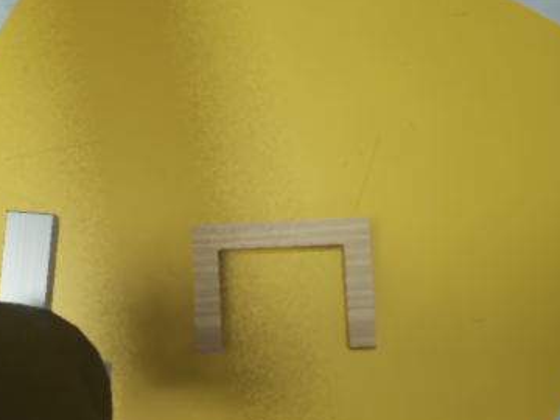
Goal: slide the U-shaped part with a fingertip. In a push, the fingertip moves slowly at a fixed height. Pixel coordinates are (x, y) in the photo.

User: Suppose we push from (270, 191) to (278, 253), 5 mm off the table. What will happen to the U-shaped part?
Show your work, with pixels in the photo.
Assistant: In the photo, it goes mostly down.
The center of mass is at (281, 268).
The push's line passes through the center of mass.
Pushing down, through the center of mass, slides it with almost no turn.
Answer: It slides along with almost no turn.
